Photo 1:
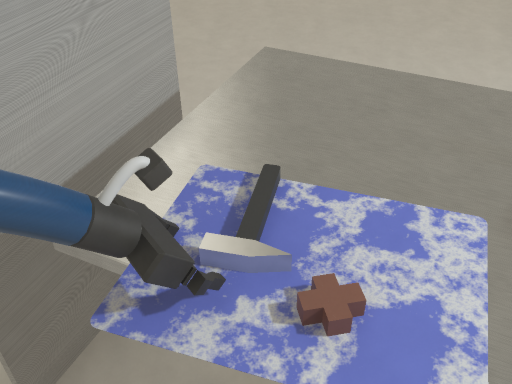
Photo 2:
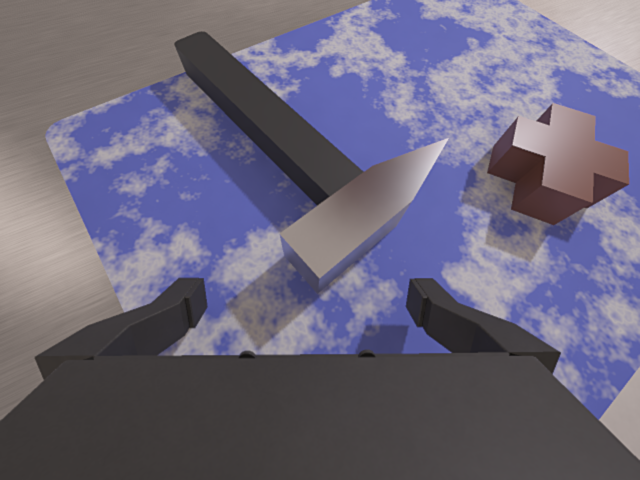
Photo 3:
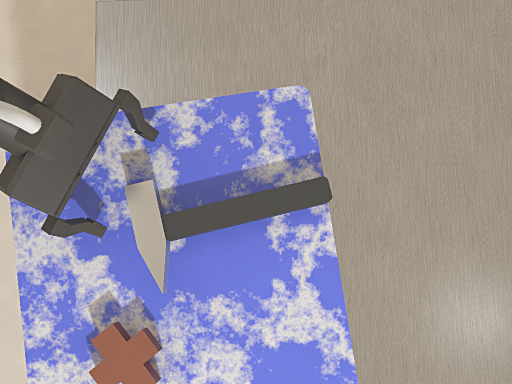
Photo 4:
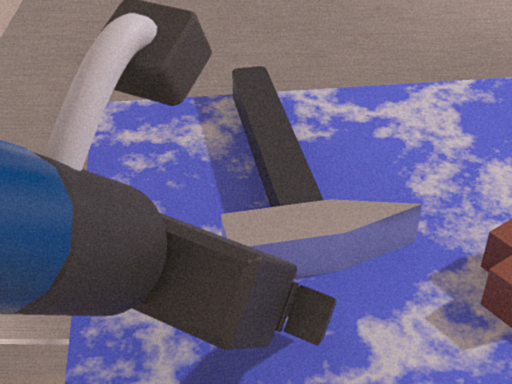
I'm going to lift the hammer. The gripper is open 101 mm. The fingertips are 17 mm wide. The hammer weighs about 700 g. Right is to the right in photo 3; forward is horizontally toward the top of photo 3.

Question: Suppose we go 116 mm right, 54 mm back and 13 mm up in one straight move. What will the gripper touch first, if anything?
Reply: The hammer
